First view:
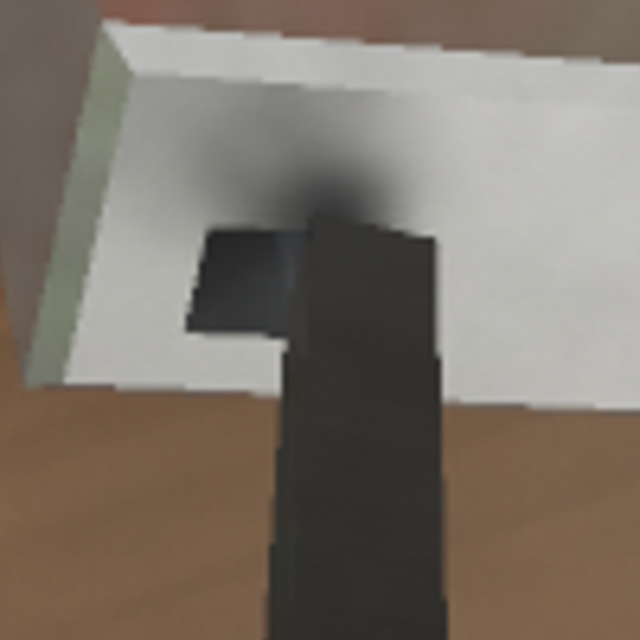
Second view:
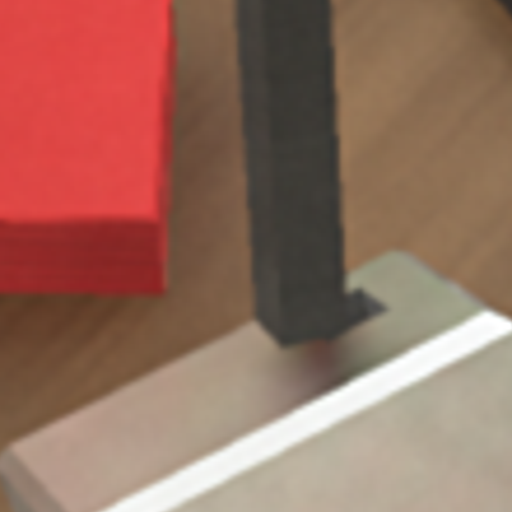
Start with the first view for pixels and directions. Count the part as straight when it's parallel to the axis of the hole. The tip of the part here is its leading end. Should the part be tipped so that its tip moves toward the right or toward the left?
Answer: Its tip should move toward the left.
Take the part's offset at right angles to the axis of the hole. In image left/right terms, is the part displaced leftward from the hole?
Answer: No
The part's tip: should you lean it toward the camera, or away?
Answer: toward
